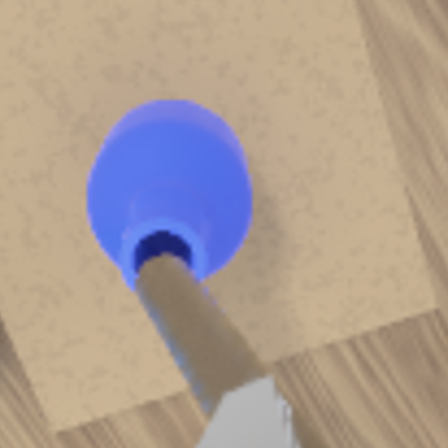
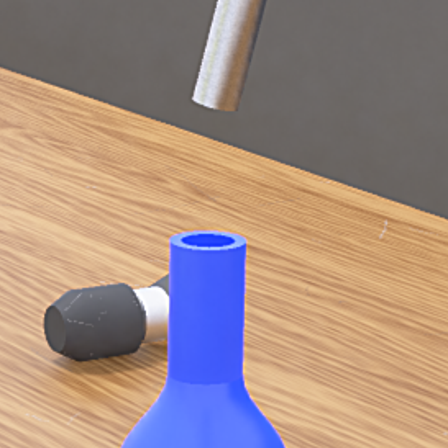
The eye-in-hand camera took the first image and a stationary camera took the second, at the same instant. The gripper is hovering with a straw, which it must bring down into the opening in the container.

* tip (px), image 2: (215, 104)
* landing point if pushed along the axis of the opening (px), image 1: (169, 241)
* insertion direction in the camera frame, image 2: [-0.06, 0.97, 0.23]
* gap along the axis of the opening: 30.2 mm

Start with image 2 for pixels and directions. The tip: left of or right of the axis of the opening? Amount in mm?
right, 1.0 mm

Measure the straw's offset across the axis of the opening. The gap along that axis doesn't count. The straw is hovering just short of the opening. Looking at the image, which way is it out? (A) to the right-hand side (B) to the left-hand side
A
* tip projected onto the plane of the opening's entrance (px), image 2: (212, 236)
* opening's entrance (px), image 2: (208, 240)

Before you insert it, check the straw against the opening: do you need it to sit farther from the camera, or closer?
Closer

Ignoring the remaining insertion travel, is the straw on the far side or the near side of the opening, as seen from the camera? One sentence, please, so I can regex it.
It is on the far side.
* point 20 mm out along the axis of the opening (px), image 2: (209, 152)
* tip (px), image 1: (165, 284)

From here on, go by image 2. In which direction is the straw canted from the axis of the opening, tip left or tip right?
left

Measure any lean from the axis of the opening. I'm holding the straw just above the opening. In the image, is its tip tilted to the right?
No
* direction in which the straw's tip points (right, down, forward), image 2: [-0.28, 0.94, 0.20]
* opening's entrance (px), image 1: (163, 261)
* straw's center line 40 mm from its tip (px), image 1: (222, 369)
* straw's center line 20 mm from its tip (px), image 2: (237, 17)
